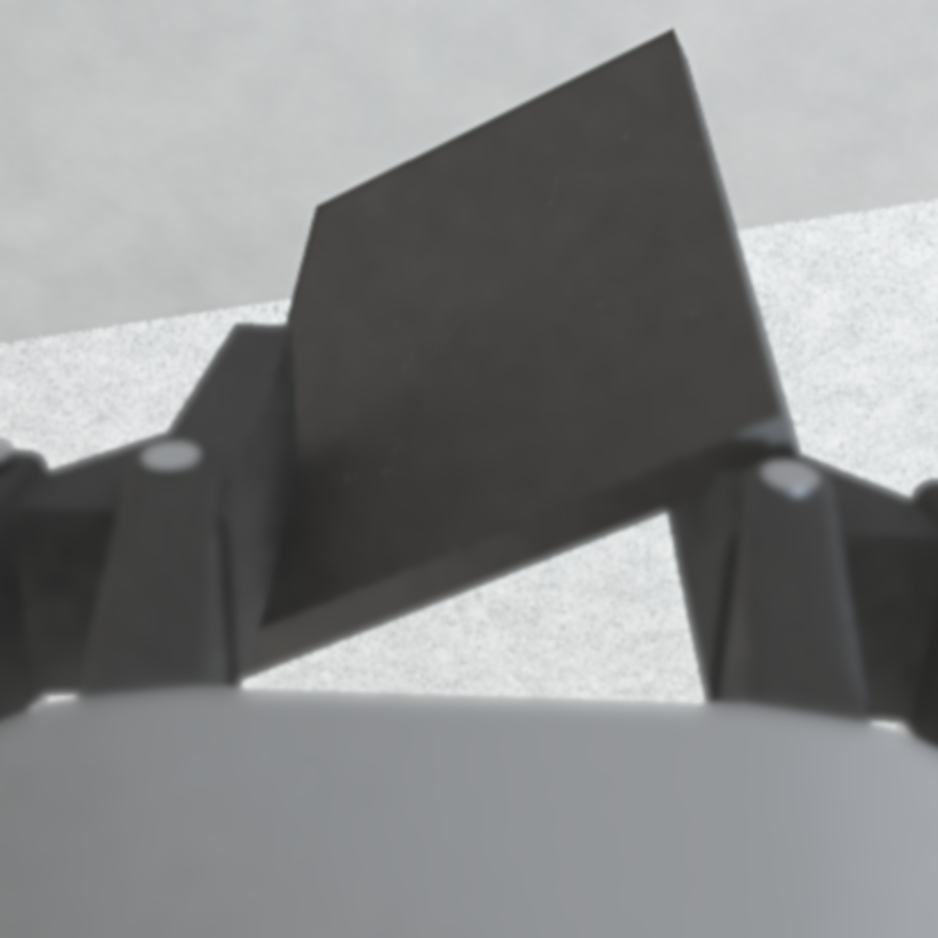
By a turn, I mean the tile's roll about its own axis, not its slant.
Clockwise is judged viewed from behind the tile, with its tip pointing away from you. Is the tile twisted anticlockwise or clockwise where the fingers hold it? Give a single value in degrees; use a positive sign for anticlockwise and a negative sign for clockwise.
29.4
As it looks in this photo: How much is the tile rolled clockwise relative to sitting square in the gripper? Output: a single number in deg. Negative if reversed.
-29.4
